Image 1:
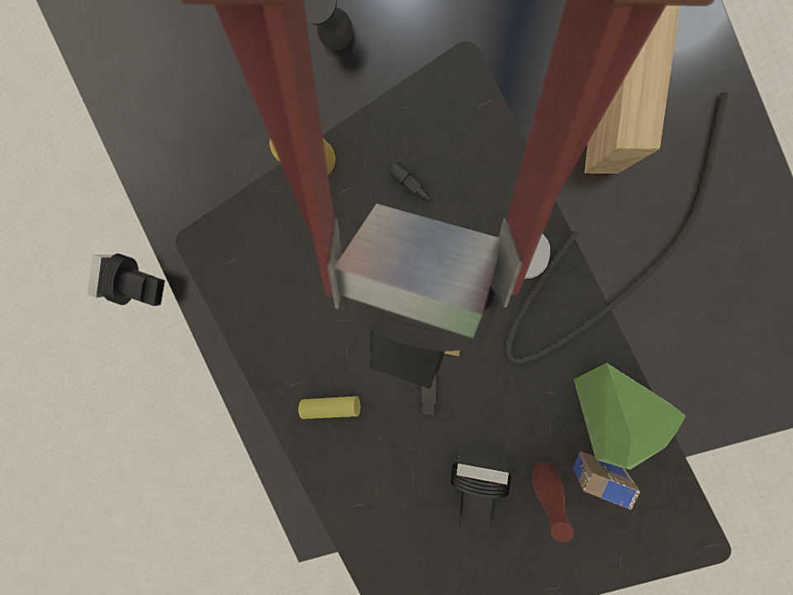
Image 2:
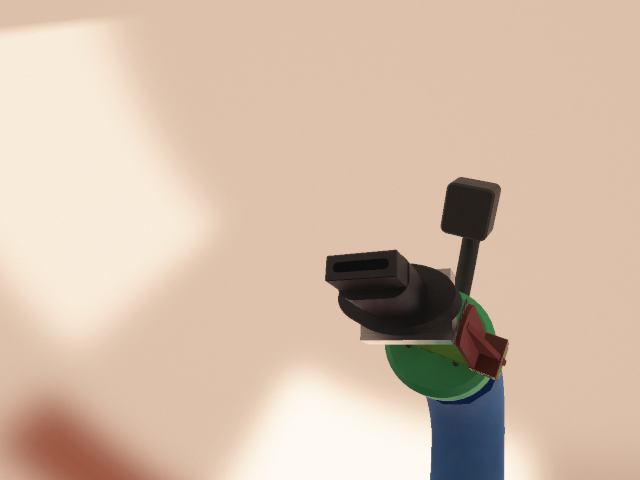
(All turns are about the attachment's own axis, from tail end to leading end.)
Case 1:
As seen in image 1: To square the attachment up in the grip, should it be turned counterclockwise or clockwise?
counterclockwise

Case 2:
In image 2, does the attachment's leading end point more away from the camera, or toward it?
toward

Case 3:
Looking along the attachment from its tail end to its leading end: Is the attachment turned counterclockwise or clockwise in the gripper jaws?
clockwise

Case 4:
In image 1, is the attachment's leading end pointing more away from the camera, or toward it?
away

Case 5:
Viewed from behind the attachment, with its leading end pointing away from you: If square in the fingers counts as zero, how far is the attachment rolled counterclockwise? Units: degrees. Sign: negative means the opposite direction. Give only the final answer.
-21

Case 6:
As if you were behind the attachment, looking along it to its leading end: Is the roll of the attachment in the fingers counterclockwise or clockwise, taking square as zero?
clockwise
